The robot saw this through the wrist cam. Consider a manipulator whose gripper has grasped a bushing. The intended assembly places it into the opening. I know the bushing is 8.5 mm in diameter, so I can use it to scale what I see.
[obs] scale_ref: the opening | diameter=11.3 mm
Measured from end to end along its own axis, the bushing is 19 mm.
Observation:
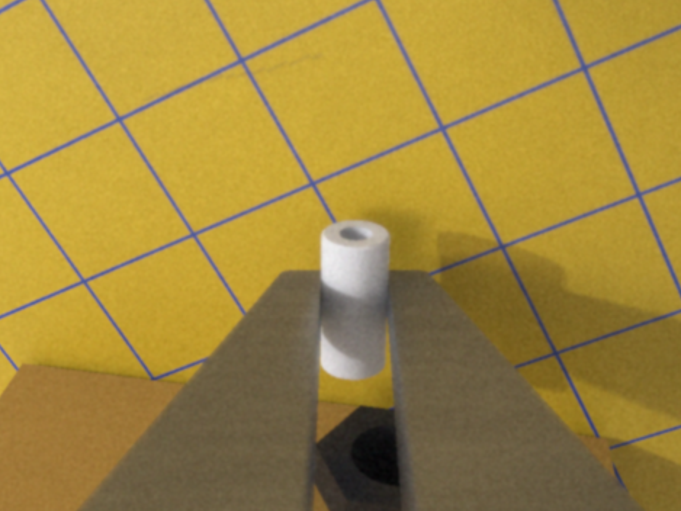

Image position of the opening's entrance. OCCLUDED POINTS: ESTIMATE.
[393, 454]
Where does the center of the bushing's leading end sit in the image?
[353, 361]
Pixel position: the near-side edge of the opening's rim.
[390, 485]
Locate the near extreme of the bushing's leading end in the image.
[350, 379]
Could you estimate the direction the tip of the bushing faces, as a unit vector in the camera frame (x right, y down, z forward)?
[-0.02, 0.93, 0.38]
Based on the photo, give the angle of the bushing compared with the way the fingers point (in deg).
87
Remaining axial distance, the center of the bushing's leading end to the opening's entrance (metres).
0.010 m
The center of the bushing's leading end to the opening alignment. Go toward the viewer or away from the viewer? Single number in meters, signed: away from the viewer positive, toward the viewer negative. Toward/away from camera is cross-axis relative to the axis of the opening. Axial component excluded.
-0.005
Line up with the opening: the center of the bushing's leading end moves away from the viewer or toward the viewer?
toward
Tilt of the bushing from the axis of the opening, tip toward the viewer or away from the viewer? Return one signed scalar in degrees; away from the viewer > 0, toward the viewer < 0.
-4
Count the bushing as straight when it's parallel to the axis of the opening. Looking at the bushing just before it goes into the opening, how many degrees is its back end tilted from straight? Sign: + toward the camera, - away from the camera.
-4°
